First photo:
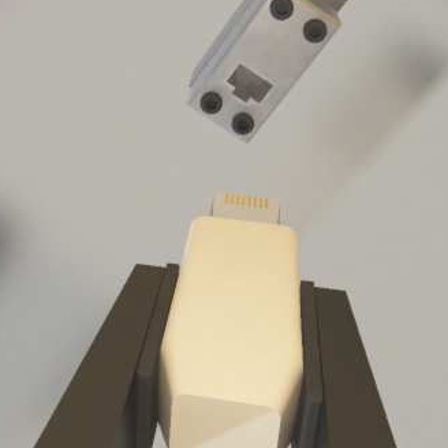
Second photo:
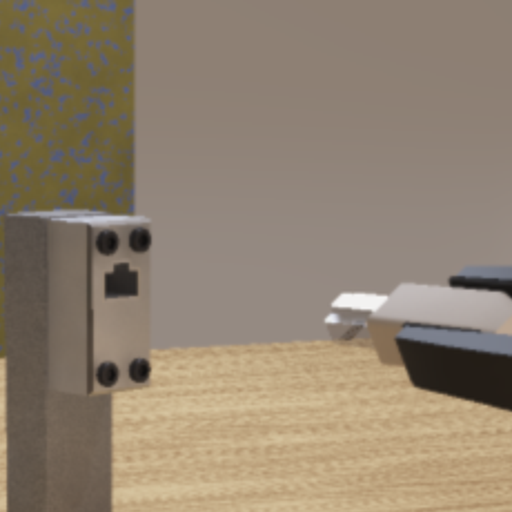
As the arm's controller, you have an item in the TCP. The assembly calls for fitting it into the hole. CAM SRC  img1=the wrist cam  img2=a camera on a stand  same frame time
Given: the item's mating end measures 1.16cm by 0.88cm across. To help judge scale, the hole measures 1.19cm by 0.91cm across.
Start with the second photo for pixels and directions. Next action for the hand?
Tilt the item's tail end 2° toward the viewer, pivoting on its leading end. Twist it 30° clockwise, as seen from its tail end. Shift the item 3 mm toward the top of the picture and 2 mm toward the viewer. Then slide it straight in.
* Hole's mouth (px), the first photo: (249, 83)
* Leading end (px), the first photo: (245, 211)
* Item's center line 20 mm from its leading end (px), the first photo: (239, 276)
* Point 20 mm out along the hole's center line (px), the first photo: (248, 108)
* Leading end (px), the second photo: (342, 318)
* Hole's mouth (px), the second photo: (121, 284)
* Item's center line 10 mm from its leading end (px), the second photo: (375, 322)
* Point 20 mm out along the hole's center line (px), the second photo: (172, 289)
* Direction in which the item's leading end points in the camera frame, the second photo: [-0.64, -0.16, 0.75]
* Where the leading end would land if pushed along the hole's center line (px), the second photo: (126, 295)
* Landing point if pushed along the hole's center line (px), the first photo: (251, 72)
